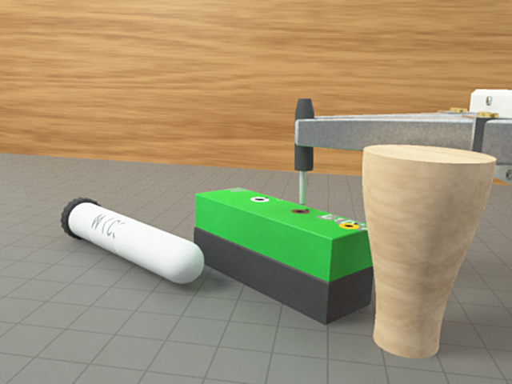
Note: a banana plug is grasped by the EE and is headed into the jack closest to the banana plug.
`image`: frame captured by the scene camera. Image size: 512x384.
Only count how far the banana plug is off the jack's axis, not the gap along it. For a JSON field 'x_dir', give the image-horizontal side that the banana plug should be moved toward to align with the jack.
left
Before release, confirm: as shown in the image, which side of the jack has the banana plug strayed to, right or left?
Right
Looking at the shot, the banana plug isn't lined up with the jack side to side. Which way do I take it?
Left
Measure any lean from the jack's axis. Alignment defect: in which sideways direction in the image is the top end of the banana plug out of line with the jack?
Left
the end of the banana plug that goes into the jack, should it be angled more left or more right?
left
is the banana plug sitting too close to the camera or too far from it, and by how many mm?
too far from the camera, 4 mm
